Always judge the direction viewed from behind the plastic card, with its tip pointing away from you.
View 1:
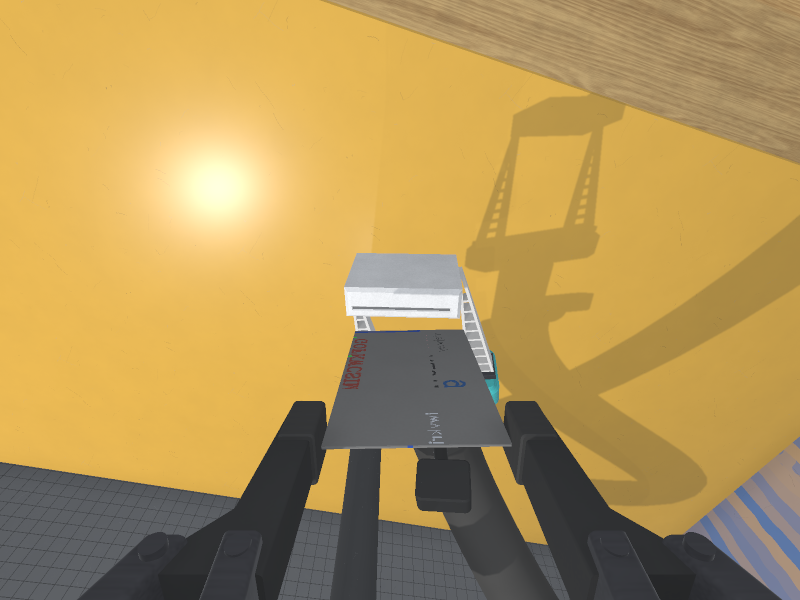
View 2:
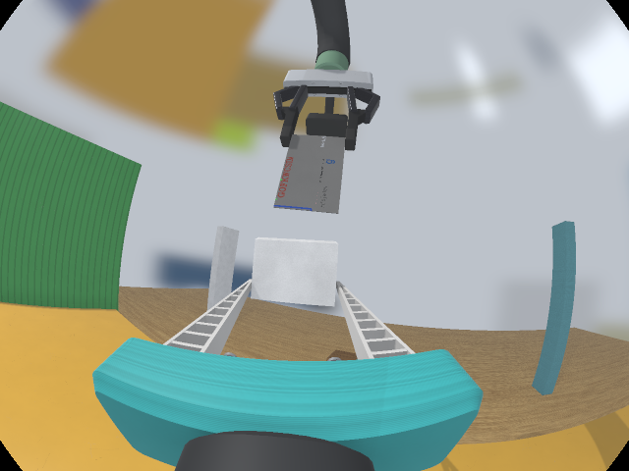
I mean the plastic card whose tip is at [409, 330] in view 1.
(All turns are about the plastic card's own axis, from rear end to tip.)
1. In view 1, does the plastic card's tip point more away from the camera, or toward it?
away
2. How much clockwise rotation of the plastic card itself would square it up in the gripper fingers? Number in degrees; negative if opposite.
1
